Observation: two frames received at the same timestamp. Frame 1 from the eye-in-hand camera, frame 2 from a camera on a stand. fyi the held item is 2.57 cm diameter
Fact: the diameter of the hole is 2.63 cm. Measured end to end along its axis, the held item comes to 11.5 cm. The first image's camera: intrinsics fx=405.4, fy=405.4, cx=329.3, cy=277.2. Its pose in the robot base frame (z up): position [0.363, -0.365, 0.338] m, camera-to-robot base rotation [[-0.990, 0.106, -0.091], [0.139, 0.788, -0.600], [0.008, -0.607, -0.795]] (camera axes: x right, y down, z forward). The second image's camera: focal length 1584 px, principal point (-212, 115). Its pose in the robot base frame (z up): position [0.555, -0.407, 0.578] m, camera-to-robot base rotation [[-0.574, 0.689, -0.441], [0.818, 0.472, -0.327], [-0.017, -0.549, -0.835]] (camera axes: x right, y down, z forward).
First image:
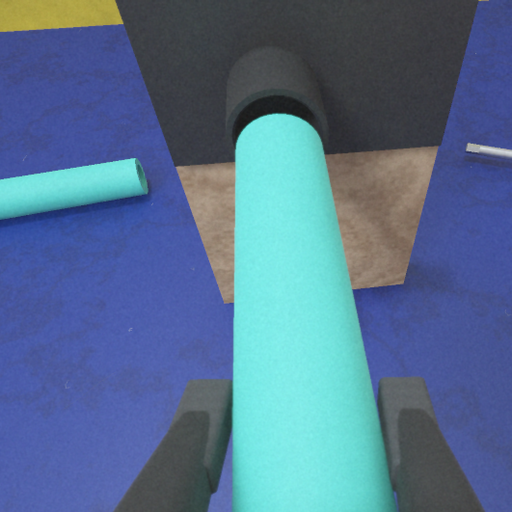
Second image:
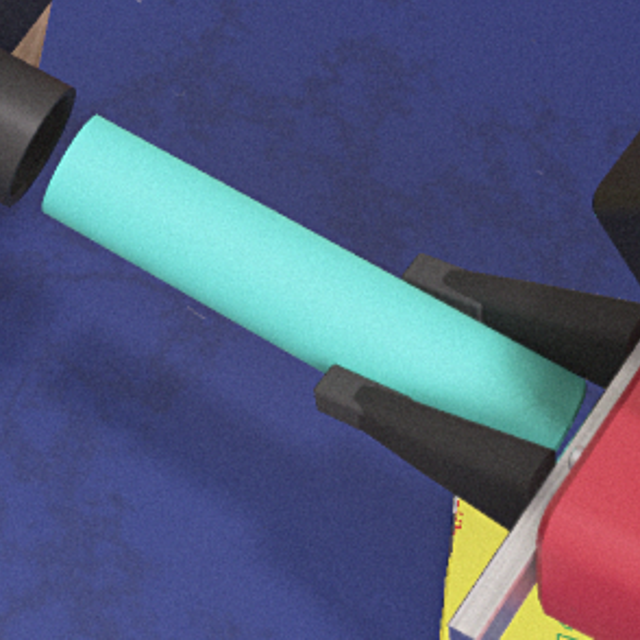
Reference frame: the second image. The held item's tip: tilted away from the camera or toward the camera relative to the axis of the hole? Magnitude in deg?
0°
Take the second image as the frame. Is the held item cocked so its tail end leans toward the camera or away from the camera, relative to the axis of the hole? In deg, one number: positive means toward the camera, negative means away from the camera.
0
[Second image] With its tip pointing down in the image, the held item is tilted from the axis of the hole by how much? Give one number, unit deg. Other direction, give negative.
0
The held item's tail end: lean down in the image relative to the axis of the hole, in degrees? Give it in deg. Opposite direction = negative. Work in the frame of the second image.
0
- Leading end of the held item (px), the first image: (280, 154)
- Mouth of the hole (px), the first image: (278, 138)
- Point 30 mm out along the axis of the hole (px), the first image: (285, 204)
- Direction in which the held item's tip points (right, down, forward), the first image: [-0.13, -0.79, 0.60]
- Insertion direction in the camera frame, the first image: [-0.14, -0.79, 0.60]
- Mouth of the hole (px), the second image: (41, 147)
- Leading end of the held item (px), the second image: (70, 163)
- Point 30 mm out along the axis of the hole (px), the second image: (156, 211)
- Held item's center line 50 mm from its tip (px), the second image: (268, 274)
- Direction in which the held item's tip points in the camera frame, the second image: [-0.81, -0.48, 0.33]
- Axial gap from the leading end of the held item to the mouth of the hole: 7.8 mm
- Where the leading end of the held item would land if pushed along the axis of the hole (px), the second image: (41, 147)
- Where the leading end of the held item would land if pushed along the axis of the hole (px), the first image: (278, 138)
